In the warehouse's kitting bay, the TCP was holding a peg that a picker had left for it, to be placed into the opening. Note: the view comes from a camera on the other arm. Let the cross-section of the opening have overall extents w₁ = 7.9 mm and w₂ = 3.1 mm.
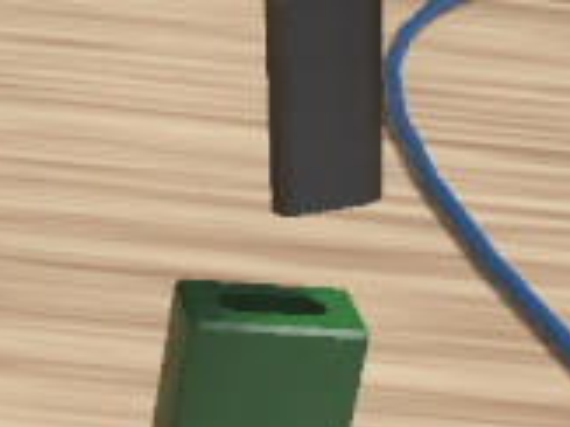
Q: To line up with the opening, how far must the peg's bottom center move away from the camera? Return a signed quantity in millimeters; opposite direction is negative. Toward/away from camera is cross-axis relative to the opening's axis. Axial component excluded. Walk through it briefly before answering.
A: Bottom at [326, 200], opening at [272, 304]
Gap along the axis ≈ 7.7 mm
Pushed straight in, it lands at [306, 305]
Its miss has a component of 4.6 px away from the camera
Scale that way ≈ 5.6 px/mm
Offset = 4.6 / 5.6 = 0.8 mm
Answer: -0.8

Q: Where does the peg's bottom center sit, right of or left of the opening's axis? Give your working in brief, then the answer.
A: Bottom at [326, 200], opening at [272, 304]
Gap along the axis ≈ 7.7 mm
Pushed straight in, it lands at [306, 305]
Its miss has a component of 33.8 px right
Scale that way ≈ 14.44 px/mm
Offset = 33.8 / 14.44 = 2.3 mm
Answer: Right

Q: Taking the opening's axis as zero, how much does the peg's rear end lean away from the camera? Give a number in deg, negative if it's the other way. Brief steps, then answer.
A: If it were straight, the peg would be seen about 70° from end-on
It's seen about 59° from end-on
Its rear end leans 70 - 59 = 11° toward the camera, so its bottom points away from the camera
Answer: -11

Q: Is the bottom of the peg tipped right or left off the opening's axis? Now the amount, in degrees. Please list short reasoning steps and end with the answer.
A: Bottom at [326, 200]
10 mm back along its center line: [324, 65]
If it were straight, that would be at [354, 55]
The difference has a component of 27.4 px left
At about 15.35 px/mm, that's 27.4 / 15.35 = 1.8 mm
Its rear end leans asin(1.8 / 10) = 10° that way, so its bottom points right
Answer: Right, 10°

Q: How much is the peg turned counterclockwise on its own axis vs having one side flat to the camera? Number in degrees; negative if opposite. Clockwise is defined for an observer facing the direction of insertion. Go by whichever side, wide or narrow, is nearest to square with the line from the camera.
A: 12

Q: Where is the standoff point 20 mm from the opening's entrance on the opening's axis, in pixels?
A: [324, 18]
